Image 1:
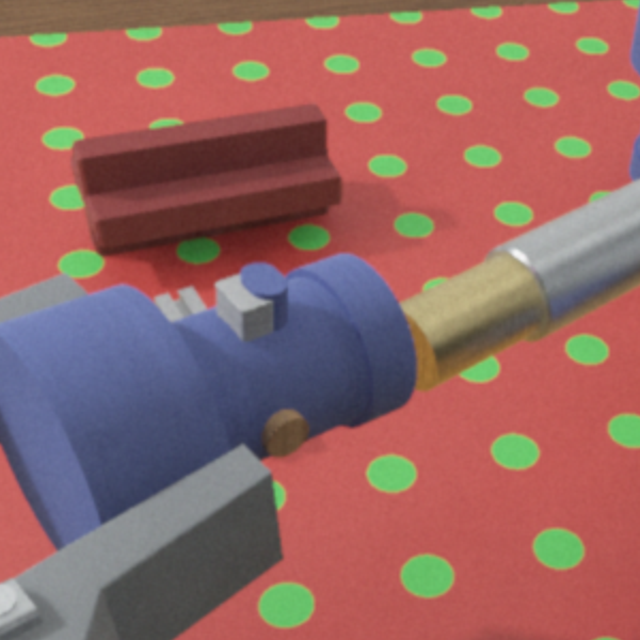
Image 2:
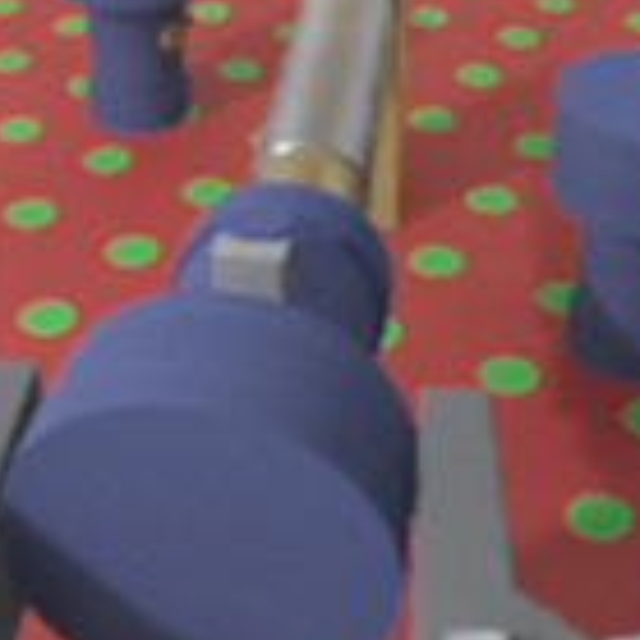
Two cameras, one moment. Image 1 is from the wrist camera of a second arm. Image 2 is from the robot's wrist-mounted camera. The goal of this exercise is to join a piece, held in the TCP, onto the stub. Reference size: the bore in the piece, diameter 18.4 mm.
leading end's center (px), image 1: [368, 333]
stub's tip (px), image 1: [407, 350]
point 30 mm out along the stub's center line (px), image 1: [272, 418]
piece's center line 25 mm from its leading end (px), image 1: [242, 382]
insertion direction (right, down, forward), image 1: [0.73, -0.45, 0.51]
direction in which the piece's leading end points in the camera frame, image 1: [0.75, -0.38, 0.54]
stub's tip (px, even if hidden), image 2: [286, 293]
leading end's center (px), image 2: [288, 273]
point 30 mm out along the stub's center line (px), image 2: [258, 426]
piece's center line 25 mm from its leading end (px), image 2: [254, 378]
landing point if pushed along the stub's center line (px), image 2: [297, 230]
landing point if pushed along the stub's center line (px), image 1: [416, 309]
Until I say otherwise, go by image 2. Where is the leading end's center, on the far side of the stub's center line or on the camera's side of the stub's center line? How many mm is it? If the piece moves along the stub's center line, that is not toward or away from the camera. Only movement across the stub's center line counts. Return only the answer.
11.2 mm to the camera's side
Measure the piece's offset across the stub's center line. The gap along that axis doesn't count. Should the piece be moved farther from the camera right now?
Yes
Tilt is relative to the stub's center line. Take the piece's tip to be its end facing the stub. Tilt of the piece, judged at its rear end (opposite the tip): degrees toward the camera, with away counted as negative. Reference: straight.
3°
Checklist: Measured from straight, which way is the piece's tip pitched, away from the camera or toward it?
The tip is pitched 3° away from the camera.
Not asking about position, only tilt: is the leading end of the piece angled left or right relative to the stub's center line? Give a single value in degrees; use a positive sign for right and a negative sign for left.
3
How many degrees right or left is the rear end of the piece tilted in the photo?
3° left.
